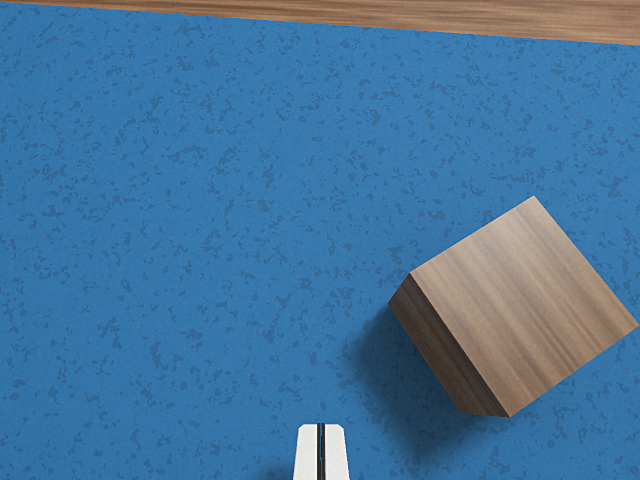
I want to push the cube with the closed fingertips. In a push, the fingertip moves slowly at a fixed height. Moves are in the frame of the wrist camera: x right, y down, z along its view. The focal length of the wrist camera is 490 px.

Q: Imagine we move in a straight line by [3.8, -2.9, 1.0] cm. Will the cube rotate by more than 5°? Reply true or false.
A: true

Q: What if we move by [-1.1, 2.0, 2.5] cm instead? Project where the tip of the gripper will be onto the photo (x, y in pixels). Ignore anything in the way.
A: [287, 462]

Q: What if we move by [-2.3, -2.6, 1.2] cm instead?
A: [240, 325]

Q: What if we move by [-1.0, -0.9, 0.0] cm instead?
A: [283, 396]

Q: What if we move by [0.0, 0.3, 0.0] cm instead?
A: [320, 442]

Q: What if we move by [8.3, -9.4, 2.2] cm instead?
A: [588, 99]

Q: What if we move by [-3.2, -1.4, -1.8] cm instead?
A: [182, 399]

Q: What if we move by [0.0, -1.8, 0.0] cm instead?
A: [320, 364]

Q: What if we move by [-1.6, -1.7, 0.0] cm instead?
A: [259, 368]
